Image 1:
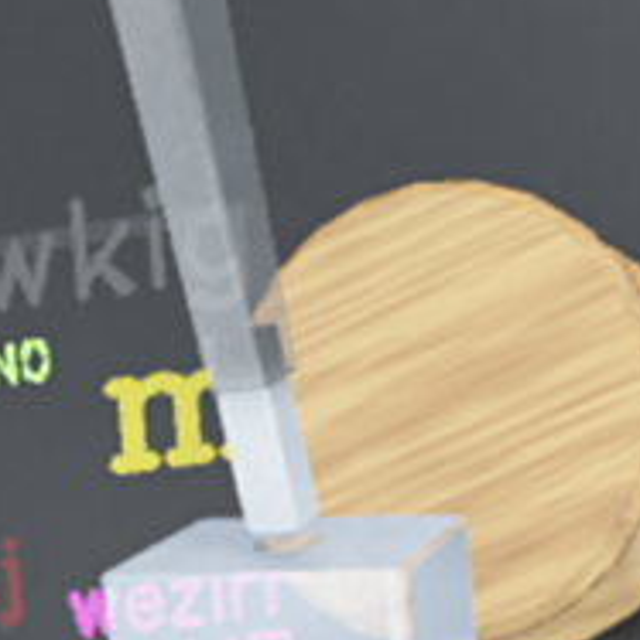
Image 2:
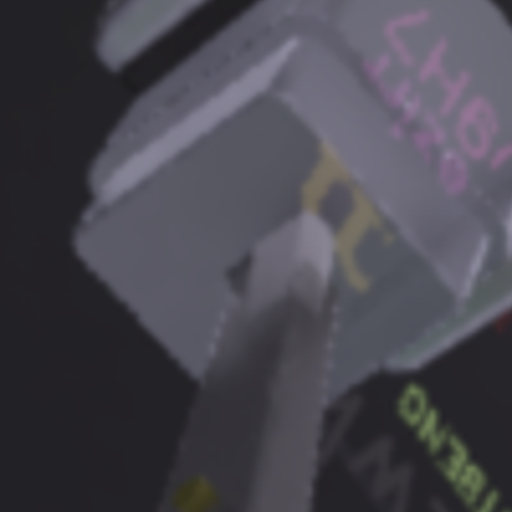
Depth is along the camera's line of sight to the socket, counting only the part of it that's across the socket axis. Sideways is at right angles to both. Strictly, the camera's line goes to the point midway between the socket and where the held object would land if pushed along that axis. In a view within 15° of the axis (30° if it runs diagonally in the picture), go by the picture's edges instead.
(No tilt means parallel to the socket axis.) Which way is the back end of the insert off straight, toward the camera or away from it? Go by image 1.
Toward the camera, by 2°.

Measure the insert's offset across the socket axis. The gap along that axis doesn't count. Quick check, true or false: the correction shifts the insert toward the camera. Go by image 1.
False

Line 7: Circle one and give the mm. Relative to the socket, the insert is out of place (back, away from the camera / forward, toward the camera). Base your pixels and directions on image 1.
Forward, toward the camera, 4.1 mm

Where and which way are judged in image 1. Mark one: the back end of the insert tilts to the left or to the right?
left

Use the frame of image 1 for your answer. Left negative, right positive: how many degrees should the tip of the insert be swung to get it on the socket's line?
-6°

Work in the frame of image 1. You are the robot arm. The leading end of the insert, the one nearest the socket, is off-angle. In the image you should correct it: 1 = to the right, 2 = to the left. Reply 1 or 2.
2
